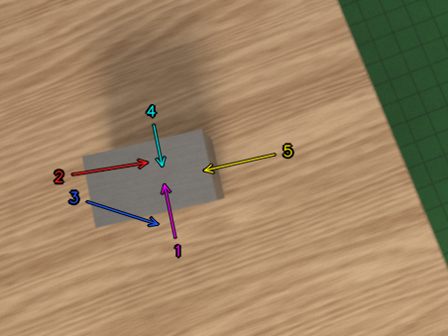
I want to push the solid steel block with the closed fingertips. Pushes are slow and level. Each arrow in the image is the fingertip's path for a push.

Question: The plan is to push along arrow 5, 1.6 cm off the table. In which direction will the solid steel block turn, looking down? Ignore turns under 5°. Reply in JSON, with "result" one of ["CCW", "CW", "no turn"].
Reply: {"result": "no turn"}
